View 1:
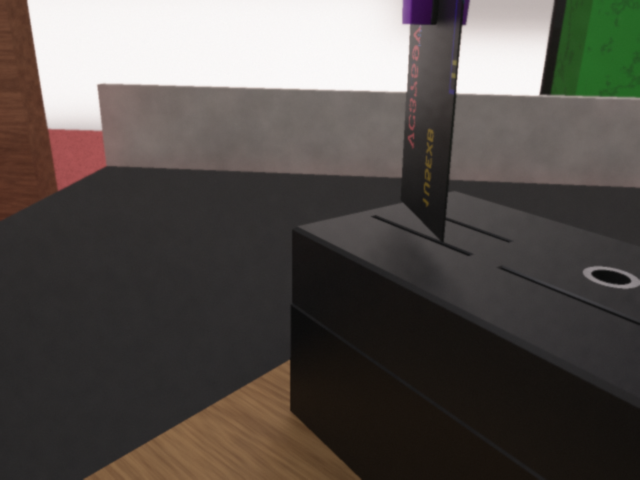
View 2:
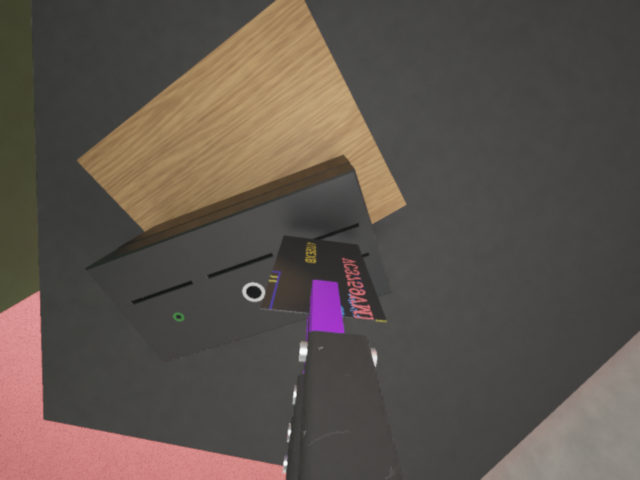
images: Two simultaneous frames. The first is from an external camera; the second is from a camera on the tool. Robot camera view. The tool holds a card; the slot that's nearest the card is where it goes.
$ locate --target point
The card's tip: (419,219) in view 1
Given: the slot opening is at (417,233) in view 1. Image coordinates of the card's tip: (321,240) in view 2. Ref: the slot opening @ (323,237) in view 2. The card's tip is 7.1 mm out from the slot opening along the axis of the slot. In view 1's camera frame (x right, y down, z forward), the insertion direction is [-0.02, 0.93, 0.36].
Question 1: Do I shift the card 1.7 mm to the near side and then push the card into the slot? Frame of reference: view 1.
Not yet. That move goes the wrong way. Turn the card 28° counterclockwise, as seen from its tail end. Move the card 1.7 mm to the far side. Then guide it straight in.
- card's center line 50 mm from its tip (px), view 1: (428,95)
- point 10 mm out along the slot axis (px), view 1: (419,211)
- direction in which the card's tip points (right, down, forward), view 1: [0.01, 0.93, 0.36]
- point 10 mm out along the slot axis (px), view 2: (323,242)
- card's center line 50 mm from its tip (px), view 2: (322,274)
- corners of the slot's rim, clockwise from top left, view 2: (288,247), (358,223), (359,226), (289,250)
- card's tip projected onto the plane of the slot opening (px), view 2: (321,236)
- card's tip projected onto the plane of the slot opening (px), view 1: (418,235)
